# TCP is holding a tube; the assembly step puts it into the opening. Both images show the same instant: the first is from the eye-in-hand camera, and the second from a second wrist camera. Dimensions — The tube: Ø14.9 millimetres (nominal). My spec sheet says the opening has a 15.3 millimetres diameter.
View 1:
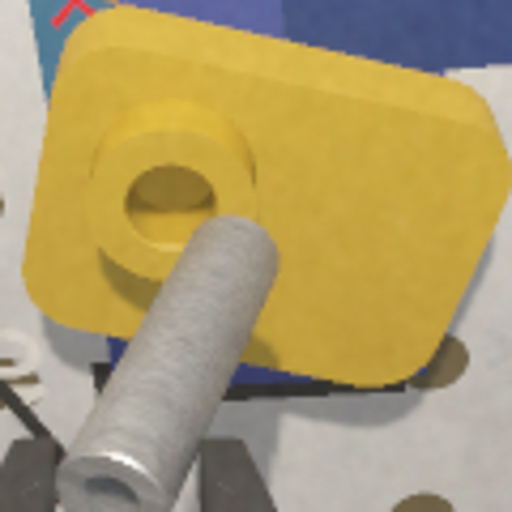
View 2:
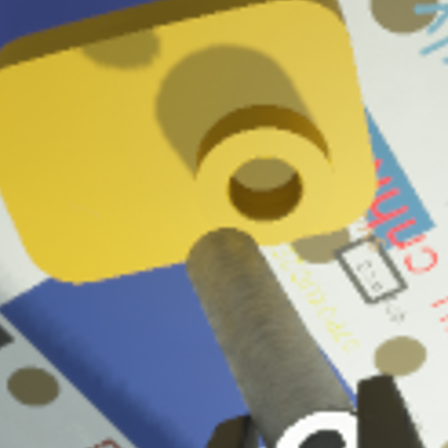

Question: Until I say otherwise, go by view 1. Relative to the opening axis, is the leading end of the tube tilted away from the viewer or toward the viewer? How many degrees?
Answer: away, 1 degree
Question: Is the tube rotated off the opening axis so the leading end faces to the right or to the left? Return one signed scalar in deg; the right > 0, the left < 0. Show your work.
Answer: Leading end at (233, 258)
50 mm back along its center line: (132, 455)
If it were straight, that would be at (235, 473)
The difference has a component of 103.6 px to the left
At about 7.94 px/mm, that's 103.6 / 7.94 = 13.0 mm
Its rear end leans asin(13.0 / 50) = 15° that way, so its leading end points to the right
Answer: 15
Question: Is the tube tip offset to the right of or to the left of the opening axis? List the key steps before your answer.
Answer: Leading end at (233, 258), opening at (170, 208)
Gap along the axis ≈ 17.5 mm
Pushed straight in, it lands at (232, 201)
Its miss has a component of 61.3 px to the right
Scale that way ≈ 5.96 px/mm
Offset = 61.3 / 5.96 = 10.3 mm
Answer: right
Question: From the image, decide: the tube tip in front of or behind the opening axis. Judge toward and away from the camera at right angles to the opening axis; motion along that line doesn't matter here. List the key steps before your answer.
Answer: View 1: leading end at (233, 258), opening at (170, 208)
View 2: leading end at (223, 261), opening at (264, 189)
Let g be the gap along the axis, d the offset away from view 1's camera, and s the offset to the right in view 1
s ≈ 10.3 mm
In view 1 it looks 7.0 mm out along the axis: 0.5 g + 0.87 d - 0.04 s = 7.0
In view 2 it looks 13.4 mm out along the axis: 0.51 g - 0.8 d + 0.32 s = 13.4
Solving: g = 17.4 mm, d = -1.5 mm
Answer: in front
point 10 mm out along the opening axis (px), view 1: (168, 240)
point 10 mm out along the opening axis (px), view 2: (266, 215)
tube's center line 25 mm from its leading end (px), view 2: (258, 328)
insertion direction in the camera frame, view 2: [-0.07, -0.70, 0.71]
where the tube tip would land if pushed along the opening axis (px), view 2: (223, 213)
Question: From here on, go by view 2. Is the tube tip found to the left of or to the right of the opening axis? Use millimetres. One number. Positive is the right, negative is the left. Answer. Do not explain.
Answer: -8.8
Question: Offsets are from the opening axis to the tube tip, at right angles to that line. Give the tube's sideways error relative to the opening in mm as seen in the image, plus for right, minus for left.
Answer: -8.8 mm
